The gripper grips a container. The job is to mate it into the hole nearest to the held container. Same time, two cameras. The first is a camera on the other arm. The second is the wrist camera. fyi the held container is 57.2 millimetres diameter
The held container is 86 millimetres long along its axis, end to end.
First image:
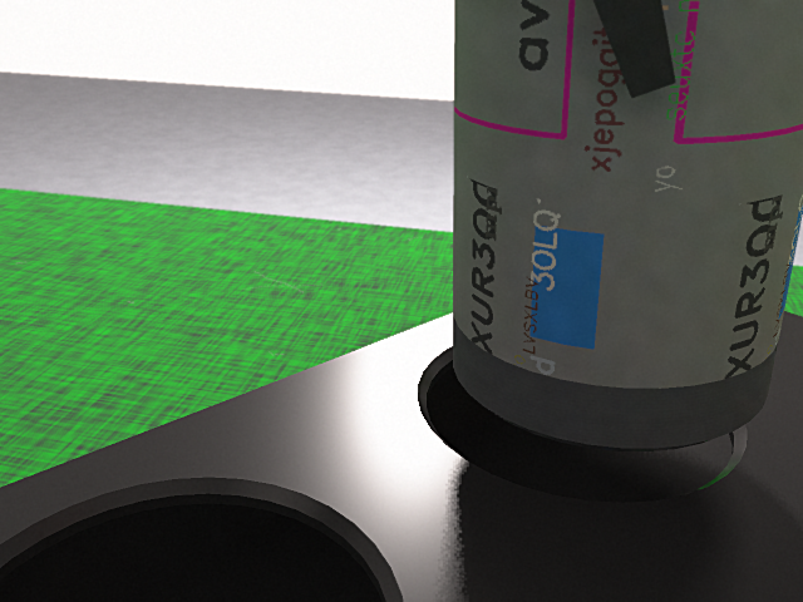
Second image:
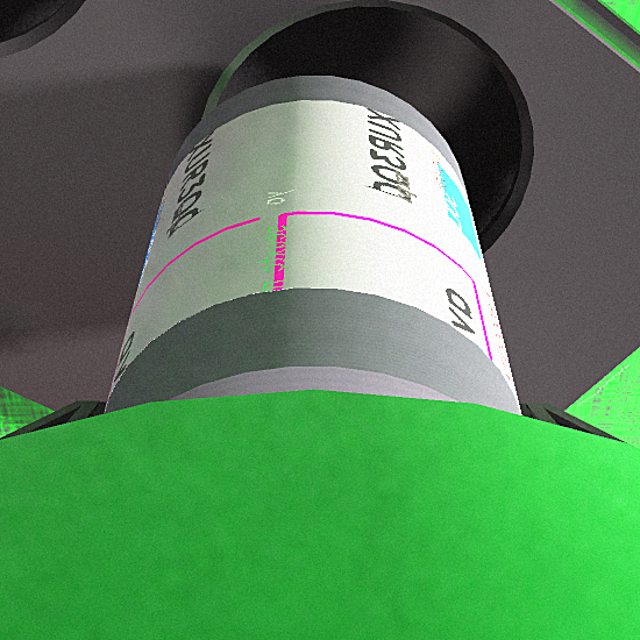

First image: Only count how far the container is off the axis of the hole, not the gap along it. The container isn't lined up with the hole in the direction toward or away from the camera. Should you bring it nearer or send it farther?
Farther
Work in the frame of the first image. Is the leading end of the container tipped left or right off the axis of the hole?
Right
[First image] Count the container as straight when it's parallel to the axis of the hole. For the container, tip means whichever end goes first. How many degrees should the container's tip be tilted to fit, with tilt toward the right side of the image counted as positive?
-3°
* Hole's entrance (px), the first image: (576, 399)
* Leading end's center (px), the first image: (602, 370)
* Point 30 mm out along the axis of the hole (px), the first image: (594, 266)
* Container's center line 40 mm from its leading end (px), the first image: (621, 164)
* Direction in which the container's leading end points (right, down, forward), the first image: [0.03, 0.92, 0.40]
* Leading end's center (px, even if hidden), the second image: (316, 214)
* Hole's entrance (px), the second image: (366, 165)
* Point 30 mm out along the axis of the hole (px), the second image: (372, 250)
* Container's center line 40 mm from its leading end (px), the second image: (315, 339)
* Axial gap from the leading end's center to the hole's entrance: 12.8 mm
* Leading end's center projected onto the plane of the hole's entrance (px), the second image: (316, 180)
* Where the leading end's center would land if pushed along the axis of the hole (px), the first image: (593, 427)
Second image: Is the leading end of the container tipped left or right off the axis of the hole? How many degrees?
0°
